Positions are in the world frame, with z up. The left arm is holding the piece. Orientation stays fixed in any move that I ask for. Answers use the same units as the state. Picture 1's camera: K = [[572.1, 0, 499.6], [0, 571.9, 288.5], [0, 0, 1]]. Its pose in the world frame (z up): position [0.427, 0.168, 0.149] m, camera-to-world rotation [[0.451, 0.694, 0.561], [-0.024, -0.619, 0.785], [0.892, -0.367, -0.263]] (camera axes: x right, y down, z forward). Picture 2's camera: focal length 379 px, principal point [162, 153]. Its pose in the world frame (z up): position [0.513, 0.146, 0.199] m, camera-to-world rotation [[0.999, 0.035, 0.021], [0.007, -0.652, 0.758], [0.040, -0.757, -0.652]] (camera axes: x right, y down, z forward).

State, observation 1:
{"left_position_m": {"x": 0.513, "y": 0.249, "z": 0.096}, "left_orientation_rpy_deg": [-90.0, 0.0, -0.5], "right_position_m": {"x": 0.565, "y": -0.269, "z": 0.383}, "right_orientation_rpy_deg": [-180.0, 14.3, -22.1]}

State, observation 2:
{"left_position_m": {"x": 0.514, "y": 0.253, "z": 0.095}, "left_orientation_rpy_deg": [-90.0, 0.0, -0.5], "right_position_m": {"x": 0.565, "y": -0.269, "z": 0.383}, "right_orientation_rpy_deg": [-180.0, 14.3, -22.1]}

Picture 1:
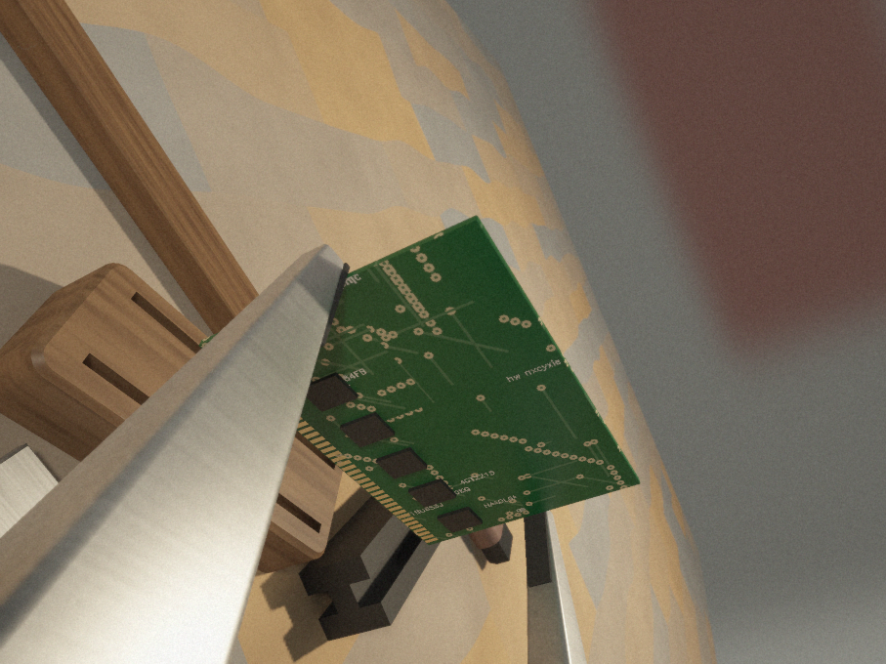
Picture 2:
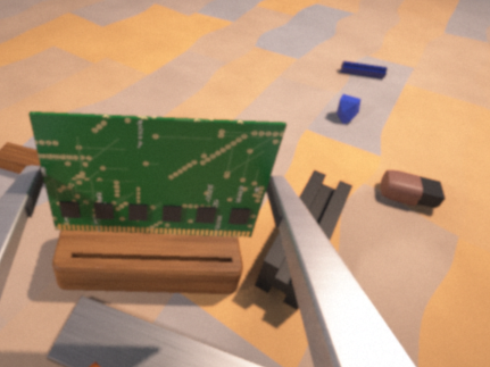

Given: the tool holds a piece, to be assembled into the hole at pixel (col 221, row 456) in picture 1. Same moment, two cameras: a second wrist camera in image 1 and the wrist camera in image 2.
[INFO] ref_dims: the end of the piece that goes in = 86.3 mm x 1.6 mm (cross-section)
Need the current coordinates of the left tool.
{"x": 0.514, "y": 0.253, "z": 0.095}
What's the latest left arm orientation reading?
[-90.0, 0.0, -0.5]
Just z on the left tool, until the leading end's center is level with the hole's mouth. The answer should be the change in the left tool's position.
{"x": 0.000, "y": 0.000, "z": -0.042}
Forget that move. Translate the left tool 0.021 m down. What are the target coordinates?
{"x": 0.514, "y": 0.253, "z": 0.074}
